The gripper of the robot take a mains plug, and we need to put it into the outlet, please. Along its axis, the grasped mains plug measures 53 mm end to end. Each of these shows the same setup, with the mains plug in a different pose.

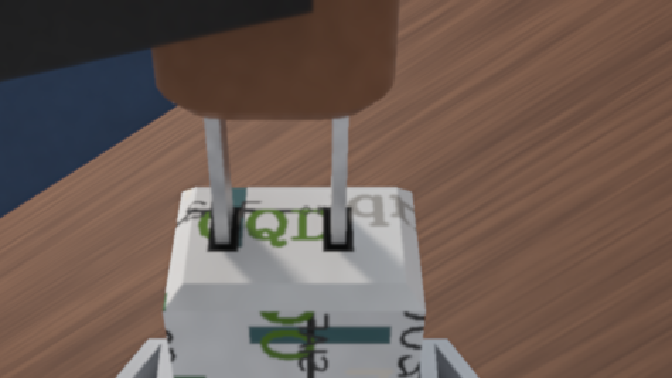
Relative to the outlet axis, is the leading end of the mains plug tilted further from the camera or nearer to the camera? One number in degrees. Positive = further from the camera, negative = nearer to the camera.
0
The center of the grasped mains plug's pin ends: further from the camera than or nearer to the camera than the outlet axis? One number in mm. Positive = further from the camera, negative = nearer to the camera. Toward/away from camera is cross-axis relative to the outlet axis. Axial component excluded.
0.0
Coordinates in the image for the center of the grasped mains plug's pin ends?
[281, 227]
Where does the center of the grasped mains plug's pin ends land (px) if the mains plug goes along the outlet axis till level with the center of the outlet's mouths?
[281, 228]
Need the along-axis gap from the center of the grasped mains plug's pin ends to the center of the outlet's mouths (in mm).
0.2 mm

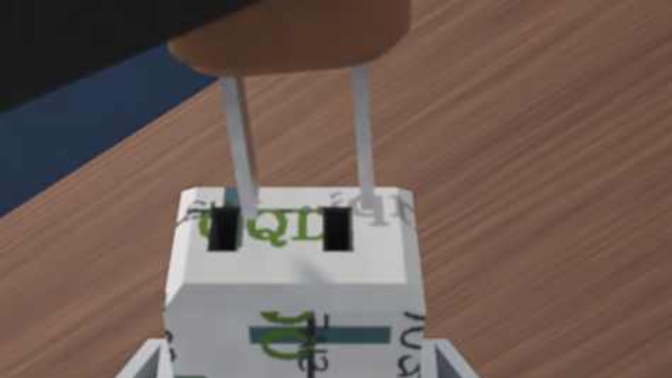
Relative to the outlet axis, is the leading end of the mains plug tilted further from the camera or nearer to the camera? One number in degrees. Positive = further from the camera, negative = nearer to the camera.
-4
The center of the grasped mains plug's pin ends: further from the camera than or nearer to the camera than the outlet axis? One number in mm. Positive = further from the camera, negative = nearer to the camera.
-0.2
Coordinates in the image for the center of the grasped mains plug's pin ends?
[309, 201]
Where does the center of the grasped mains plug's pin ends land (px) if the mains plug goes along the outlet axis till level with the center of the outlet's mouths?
[309, 229]
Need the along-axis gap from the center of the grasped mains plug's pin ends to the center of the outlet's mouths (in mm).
3.8 mm

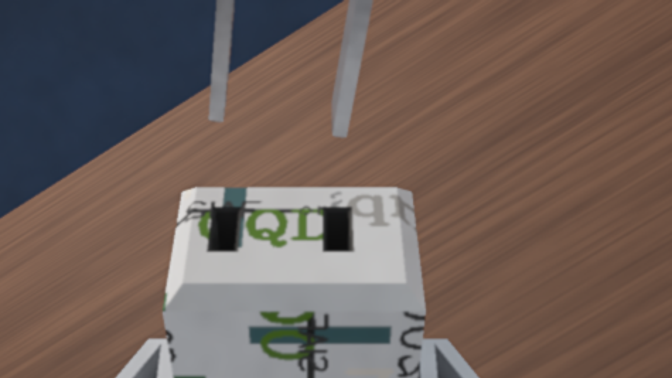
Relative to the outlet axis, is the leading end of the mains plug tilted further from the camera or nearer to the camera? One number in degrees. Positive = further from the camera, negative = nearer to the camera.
+1
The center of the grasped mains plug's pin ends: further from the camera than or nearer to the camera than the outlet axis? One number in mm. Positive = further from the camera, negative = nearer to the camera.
+2.9
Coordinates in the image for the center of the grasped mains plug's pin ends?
[278, 114]
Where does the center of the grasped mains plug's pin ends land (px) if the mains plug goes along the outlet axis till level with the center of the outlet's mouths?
[281, 212]
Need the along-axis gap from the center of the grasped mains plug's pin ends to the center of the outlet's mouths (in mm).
12.6 mm

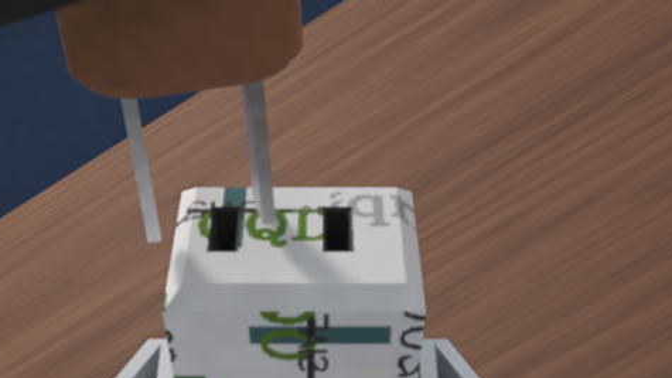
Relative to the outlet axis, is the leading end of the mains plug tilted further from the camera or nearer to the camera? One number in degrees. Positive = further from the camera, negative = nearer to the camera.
-7
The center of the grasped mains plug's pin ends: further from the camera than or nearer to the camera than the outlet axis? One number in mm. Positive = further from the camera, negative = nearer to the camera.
+1.2
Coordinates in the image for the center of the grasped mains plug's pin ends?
[208, 221]
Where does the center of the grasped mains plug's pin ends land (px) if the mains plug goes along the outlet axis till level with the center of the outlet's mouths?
[209, 226]
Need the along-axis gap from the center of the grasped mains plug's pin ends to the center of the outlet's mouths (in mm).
0.6 mm

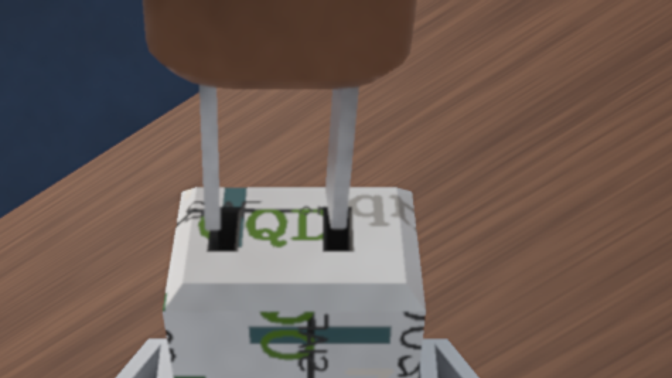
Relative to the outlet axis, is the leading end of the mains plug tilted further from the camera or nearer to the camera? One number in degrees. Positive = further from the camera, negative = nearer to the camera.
0
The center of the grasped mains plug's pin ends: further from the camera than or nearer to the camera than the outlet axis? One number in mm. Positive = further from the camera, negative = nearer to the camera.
-5.8
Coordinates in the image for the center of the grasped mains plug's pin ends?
[274, 213]
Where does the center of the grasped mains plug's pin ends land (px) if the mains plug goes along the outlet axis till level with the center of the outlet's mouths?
[276, 262]
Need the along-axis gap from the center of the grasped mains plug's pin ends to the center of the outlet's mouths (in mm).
6.5 mm

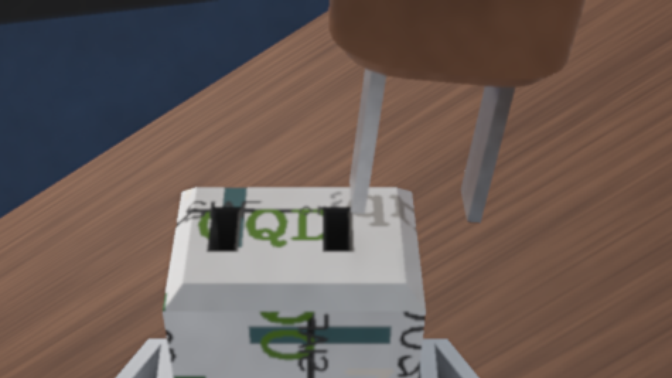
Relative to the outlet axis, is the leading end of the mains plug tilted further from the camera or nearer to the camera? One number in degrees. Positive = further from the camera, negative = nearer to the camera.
-3
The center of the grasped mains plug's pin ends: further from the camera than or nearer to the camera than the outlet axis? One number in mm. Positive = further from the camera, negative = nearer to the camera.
+1.4
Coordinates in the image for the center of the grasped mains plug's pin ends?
[413, 204]
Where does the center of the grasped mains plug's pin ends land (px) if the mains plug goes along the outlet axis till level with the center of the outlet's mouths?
[411, 223]
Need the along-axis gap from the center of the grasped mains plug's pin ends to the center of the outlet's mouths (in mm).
2.7 mm

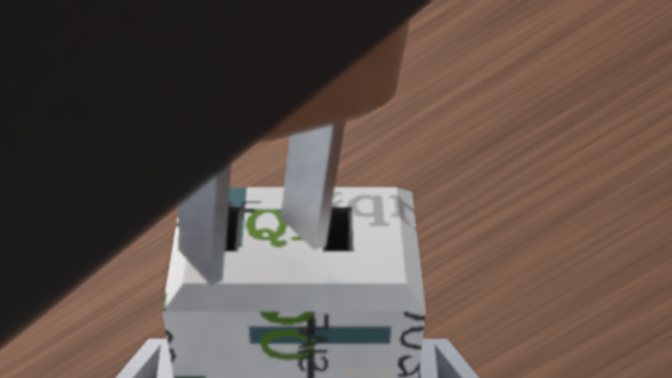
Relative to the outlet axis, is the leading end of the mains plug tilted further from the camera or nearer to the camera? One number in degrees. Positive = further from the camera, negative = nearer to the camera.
-2
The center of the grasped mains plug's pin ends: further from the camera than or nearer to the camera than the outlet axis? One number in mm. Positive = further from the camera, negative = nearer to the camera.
-8.0
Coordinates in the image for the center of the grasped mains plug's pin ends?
[252, 251]
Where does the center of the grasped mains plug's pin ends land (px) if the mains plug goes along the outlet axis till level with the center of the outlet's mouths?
[254, 276]
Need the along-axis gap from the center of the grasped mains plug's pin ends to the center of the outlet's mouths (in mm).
3.4 mm

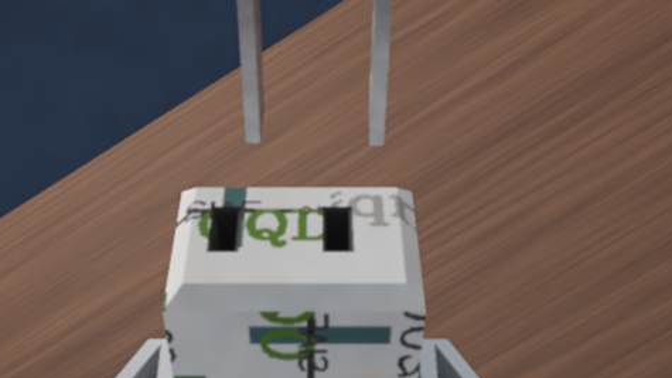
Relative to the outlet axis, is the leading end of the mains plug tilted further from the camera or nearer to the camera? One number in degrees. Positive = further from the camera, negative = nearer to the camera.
0
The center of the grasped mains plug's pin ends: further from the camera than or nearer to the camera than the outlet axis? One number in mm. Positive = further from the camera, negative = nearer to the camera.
+2.2
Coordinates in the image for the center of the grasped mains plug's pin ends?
[315, 129]
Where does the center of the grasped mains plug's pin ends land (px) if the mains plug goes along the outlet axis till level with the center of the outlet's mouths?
[315, 216]
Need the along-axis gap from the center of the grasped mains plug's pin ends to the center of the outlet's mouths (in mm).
11.2 mm
